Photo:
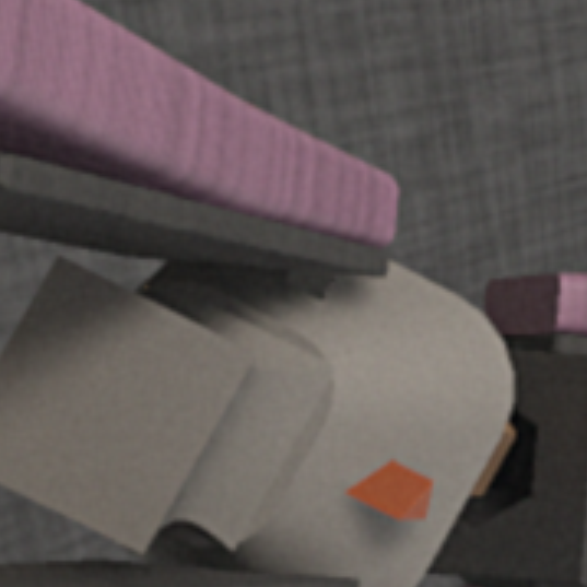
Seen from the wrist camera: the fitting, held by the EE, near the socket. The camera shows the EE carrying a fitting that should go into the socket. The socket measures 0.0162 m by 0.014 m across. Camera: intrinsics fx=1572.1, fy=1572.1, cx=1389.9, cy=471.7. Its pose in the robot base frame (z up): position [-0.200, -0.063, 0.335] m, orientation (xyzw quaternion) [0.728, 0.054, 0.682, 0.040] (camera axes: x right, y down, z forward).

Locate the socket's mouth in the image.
(474, 457)

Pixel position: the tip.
(448, 437)

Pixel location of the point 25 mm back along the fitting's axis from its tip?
(315, 424)

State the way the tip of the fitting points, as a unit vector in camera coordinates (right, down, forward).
[-0.08, 0.03, 1.00]

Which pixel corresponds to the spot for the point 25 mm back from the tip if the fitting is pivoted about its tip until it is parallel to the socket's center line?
(280, 426)

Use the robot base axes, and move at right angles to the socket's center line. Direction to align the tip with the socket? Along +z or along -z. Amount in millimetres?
0.3 mm +z

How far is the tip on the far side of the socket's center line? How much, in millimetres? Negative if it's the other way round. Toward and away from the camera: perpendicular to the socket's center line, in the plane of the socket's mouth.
+0.1

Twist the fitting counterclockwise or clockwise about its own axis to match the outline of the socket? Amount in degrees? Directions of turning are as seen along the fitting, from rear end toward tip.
23.1 degrees counterclockwise

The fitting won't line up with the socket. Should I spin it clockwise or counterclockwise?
Spin it 23.1° counterclockwise.

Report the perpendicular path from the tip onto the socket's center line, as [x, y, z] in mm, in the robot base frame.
[0.0, -2.1, 0.3]

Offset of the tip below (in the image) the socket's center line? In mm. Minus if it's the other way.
-2.1

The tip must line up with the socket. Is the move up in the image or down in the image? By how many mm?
2.1 mm down

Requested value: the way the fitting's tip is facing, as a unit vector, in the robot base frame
[0.99, -0.02, -0.14]

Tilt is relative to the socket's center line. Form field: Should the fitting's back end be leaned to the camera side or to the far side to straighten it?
The back end should be leaned 7.8° to the far side.

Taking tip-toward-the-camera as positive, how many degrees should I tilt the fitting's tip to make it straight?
7.8 degrees

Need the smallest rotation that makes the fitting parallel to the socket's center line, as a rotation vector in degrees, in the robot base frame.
[0, -8, 1]
